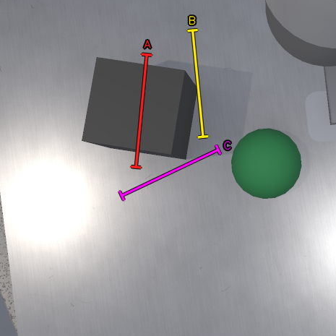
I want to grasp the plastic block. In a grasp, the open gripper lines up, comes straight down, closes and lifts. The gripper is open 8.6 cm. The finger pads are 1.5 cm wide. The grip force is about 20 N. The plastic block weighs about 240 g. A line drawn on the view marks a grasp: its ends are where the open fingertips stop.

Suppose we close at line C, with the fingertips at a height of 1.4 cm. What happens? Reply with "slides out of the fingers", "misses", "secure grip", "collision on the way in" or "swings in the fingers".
slides out of the fingers
